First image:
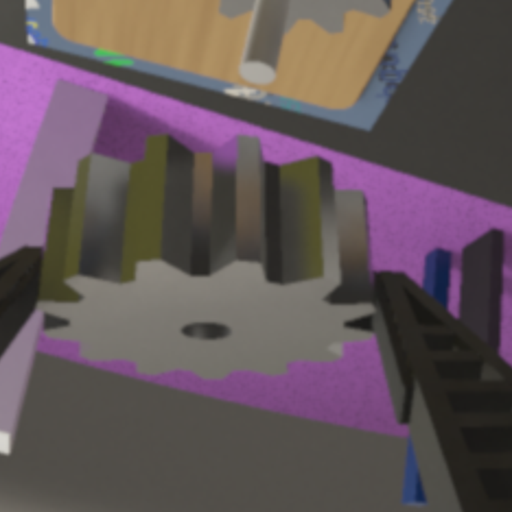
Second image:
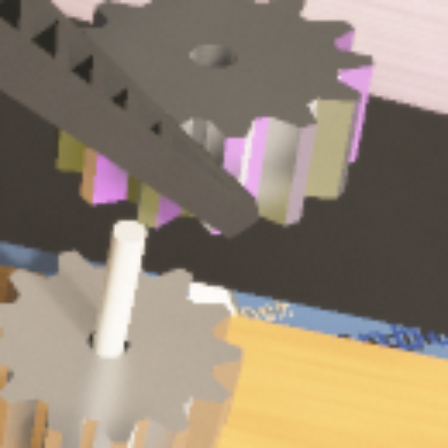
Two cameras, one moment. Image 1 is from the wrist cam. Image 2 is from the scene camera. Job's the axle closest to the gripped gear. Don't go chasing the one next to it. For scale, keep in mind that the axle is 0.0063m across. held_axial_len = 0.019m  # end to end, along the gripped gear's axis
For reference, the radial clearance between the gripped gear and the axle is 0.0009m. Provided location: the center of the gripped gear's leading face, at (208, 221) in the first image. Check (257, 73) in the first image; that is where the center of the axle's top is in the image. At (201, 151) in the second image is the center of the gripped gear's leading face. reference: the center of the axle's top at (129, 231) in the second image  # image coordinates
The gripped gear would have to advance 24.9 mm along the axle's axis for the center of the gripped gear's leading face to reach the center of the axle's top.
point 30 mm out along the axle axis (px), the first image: (223, 228)
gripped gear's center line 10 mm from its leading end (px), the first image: (207, 276)
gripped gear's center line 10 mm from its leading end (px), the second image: (208, 102)
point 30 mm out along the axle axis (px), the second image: (152, 112)
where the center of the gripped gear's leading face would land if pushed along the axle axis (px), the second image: (179, 249)
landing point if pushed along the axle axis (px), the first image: (236, 100)
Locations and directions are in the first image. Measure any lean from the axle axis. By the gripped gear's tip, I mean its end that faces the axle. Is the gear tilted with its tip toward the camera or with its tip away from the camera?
It's tilted 3.6° with its tip away from the camera.
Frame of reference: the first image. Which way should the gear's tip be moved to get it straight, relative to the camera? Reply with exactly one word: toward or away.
toward
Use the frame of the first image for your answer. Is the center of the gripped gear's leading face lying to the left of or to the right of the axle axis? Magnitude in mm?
2.6 mm left
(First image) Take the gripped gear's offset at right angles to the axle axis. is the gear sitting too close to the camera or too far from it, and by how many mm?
too far from the camera, 9.9 mm
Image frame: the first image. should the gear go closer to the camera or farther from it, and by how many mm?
closer to the camera, 9.9 mm
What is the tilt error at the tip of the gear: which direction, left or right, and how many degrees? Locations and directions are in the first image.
Left, 9.7°
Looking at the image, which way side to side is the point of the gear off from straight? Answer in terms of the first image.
Left
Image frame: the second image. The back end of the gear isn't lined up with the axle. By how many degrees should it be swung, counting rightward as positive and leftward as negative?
+3.5°
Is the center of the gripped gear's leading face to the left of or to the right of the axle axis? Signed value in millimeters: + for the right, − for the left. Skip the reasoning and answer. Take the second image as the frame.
9.8
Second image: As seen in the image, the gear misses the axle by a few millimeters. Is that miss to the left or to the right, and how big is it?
To the right, 9.8 mm
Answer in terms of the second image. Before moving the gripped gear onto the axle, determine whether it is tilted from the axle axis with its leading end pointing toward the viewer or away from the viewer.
toward
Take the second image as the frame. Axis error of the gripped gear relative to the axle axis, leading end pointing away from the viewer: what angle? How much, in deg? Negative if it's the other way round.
-9.7
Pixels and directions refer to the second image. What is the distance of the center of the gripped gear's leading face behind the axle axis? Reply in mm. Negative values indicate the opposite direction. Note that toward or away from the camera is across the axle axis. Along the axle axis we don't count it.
-2.6
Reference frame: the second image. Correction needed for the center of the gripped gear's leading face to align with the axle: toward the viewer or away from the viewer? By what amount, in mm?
2.6 mm away
